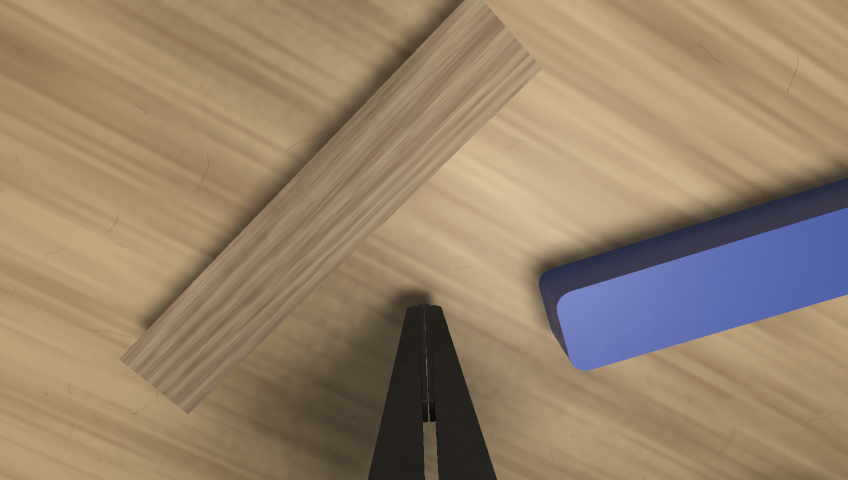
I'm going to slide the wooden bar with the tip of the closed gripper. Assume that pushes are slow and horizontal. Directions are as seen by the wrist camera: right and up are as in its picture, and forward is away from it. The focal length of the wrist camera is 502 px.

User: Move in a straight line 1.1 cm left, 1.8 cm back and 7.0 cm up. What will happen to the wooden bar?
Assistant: It slides, and turns counterclockwise by about 25° (seen from above).

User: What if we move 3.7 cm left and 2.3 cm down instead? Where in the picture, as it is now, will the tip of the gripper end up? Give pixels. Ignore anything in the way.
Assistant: (286, 401)

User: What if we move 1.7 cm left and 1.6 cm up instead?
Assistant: (361, 257)
